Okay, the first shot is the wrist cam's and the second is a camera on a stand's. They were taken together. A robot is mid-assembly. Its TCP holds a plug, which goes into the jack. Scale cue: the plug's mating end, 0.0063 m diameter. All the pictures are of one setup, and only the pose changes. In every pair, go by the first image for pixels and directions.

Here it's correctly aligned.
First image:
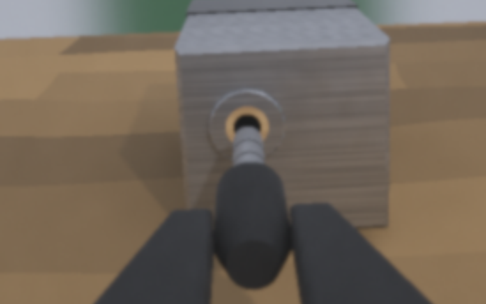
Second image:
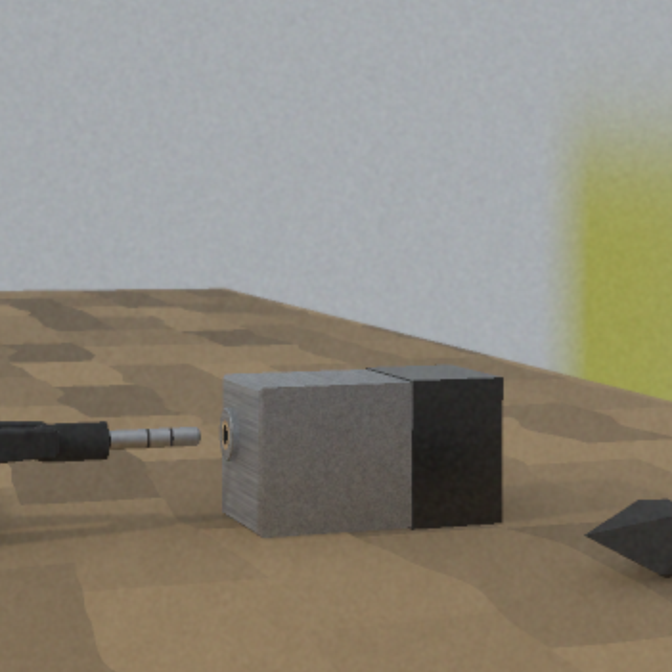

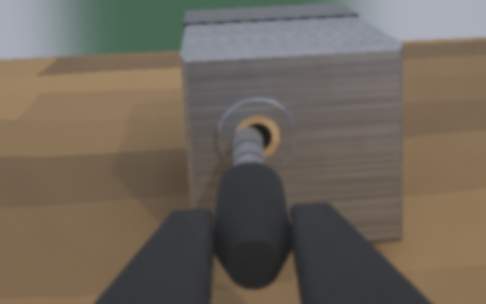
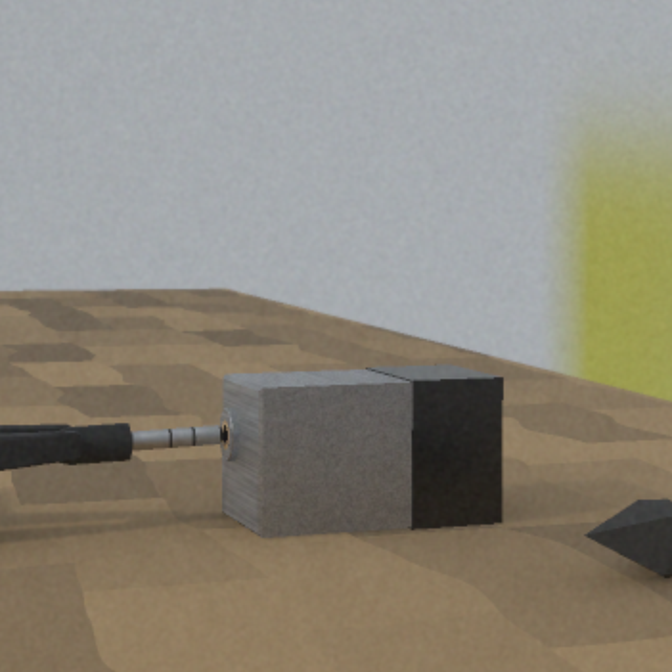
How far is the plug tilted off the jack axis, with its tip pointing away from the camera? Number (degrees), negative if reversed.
-1
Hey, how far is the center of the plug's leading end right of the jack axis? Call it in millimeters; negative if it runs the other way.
-2
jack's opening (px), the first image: (257, 137)
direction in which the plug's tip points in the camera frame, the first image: [-0.03, -0.24, 0.97]
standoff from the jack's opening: 1 mm

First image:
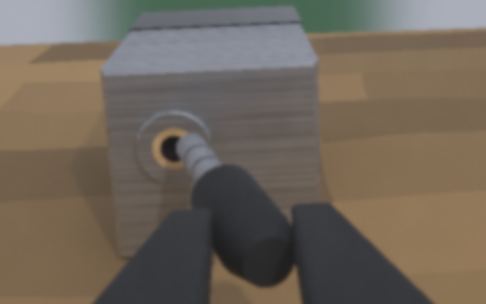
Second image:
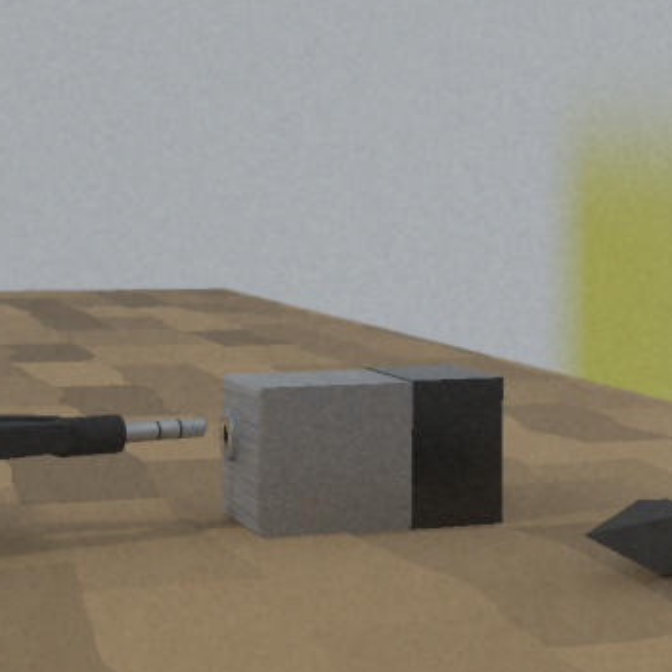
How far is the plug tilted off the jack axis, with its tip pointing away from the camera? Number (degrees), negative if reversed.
5
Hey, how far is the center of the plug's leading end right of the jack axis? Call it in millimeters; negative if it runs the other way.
3
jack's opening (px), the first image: (174, 148)
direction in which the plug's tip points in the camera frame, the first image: [-0.30, -0.21, 0.93]
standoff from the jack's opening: 8 mm
